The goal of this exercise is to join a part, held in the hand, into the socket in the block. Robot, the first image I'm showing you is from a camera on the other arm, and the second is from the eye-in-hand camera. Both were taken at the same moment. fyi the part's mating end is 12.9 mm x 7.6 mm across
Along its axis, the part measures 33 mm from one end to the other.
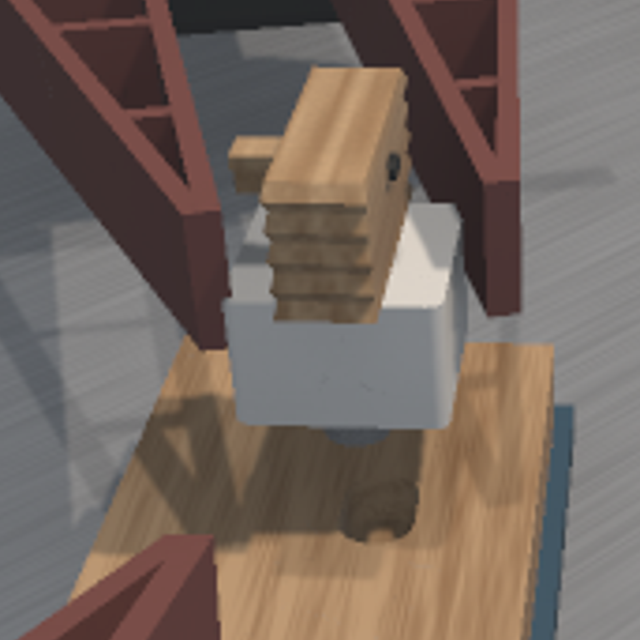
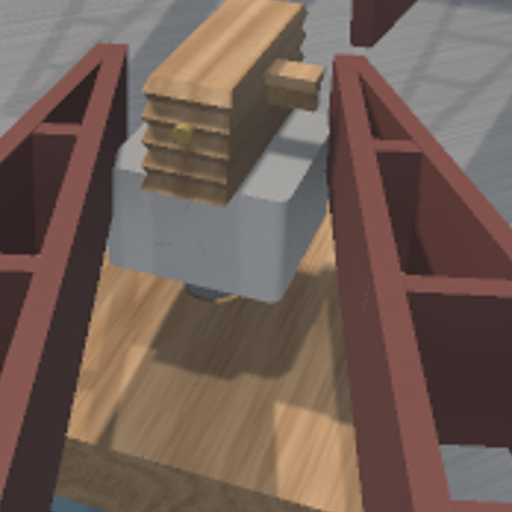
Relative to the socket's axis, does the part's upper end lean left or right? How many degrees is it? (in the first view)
left, 0.1°
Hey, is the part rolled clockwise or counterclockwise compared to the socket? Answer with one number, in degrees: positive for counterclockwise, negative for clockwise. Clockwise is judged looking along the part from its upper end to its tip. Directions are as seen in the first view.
0.0
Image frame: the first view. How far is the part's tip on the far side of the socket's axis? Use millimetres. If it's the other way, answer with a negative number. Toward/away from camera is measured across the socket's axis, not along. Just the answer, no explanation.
8.8
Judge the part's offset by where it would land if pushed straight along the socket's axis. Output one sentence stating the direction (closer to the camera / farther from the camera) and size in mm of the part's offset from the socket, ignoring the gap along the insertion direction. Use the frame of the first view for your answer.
The part is 8.8 mm farther from the camera.
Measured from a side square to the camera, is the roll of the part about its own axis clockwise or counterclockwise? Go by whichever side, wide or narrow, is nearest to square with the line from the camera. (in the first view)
clockwise
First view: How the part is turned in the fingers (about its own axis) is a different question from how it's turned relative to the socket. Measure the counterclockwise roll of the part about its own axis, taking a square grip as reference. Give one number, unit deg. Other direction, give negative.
-17.5
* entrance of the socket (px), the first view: (379, 508)
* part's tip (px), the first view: (361, 416)
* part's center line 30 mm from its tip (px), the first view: (339, 154)
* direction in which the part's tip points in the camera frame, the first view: [0.00, 0.77, 0.64]
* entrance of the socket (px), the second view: (219, 275)
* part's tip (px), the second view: (219, 272)
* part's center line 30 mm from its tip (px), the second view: (231, 63)
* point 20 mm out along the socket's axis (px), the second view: (225, 150)
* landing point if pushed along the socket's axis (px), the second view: (217, 312)
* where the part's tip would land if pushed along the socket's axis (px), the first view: (365, 466)
